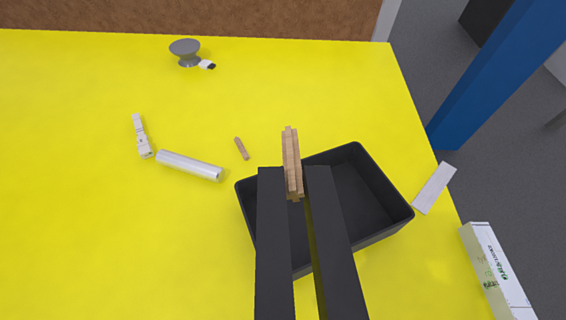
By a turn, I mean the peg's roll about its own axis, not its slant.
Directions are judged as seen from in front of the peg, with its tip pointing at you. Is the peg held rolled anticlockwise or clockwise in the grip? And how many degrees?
Clockwise, 15°
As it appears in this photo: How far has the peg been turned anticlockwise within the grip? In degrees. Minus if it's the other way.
15
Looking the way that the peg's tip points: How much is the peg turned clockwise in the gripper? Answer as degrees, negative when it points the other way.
-15
